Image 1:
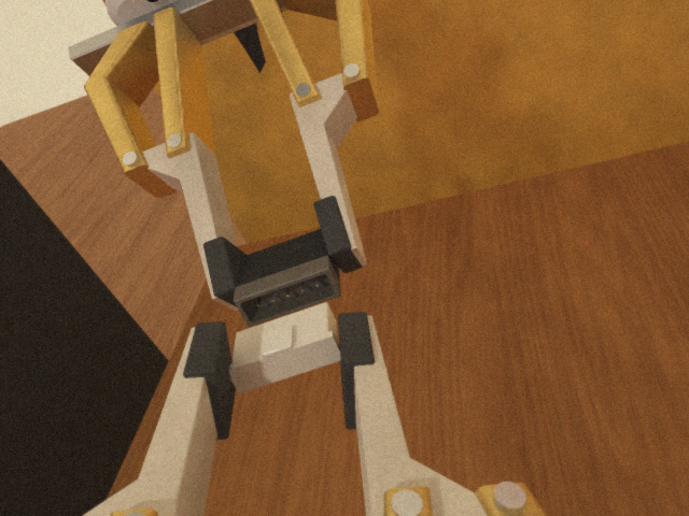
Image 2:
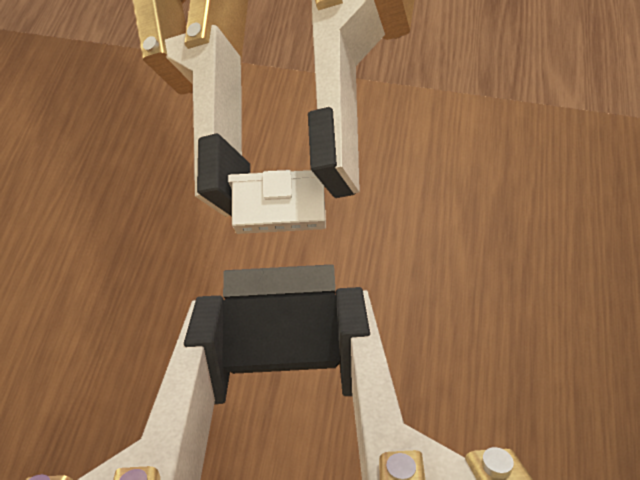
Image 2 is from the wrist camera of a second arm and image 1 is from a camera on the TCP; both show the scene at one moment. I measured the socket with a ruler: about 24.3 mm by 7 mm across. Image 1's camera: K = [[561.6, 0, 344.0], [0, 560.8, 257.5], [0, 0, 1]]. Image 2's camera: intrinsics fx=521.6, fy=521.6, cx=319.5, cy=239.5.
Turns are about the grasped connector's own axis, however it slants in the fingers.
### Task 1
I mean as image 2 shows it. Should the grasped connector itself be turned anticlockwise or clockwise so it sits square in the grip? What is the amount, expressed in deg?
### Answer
17.9° anticlockwise
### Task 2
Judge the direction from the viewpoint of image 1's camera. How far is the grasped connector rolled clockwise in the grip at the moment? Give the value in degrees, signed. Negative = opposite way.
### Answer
-17.9
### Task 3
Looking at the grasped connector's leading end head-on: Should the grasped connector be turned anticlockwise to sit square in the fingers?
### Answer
yes
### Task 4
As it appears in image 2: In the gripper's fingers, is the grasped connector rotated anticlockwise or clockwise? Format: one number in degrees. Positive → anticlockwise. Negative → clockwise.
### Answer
-17.9
